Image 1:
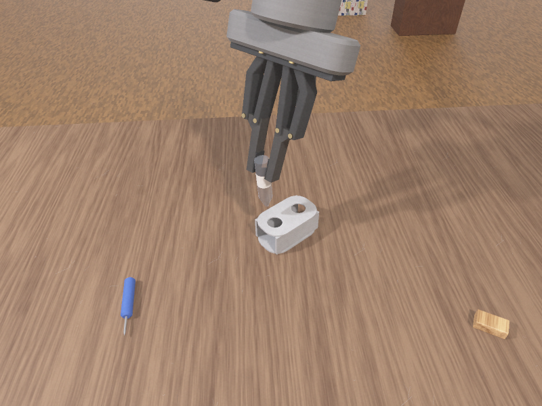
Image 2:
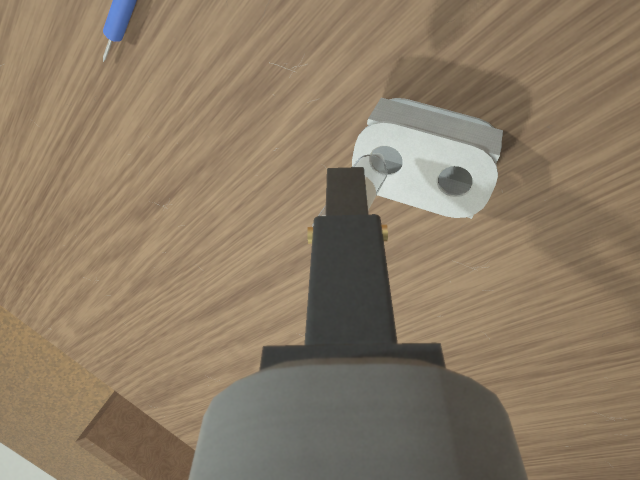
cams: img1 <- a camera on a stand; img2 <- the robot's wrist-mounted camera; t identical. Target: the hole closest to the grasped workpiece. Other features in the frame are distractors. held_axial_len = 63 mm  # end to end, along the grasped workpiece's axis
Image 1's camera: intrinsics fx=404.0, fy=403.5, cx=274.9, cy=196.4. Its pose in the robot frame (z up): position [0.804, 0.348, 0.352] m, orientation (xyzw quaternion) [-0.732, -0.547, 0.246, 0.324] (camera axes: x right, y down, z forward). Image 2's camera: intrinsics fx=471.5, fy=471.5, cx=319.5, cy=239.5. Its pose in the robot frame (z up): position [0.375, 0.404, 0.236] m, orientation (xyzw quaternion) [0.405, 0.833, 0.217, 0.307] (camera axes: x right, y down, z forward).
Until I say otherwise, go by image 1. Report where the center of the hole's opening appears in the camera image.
[274, 221]
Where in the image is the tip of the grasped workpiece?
[266, 205]
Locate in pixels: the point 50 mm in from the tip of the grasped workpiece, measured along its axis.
[262, 169]
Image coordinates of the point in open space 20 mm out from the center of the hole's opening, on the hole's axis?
[274, 208]
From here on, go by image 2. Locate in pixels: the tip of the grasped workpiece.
[379, 156]
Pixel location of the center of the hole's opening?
[386, 161]
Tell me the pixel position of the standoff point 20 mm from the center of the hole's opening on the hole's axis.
[376, 182]
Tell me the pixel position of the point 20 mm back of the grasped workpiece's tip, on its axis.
[366, 177]
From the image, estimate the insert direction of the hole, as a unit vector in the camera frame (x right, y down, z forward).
[0.33, -0.61, 0.72]
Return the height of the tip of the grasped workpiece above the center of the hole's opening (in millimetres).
17 mm
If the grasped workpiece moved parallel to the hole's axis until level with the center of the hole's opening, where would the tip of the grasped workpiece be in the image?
[388, 139]
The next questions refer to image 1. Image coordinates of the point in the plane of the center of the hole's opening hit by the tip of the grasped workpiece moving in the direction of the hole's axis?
[266, 216]
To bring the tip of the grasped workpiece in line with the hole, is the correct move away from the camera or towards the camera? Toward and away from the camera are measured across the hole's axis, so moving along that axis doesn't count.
towards
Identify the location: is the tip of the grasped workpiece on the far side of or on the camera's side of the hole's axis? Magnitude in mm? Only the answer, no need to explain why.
far side, 8 mm
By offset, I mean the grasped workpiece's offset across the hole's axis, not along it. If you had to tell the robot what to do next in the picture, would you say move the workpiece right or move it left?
I'd say move it right.
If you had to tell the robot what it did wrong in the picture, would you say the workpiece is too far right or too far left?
I'd say it's too far left.
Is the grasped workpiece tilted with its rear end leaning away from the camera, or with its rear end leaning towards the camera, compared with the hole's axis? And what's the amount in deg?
0 degrees
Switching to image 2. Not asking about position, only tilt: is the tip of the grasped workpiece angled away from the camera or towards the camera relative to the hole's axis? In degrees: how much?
away, 2 degrees
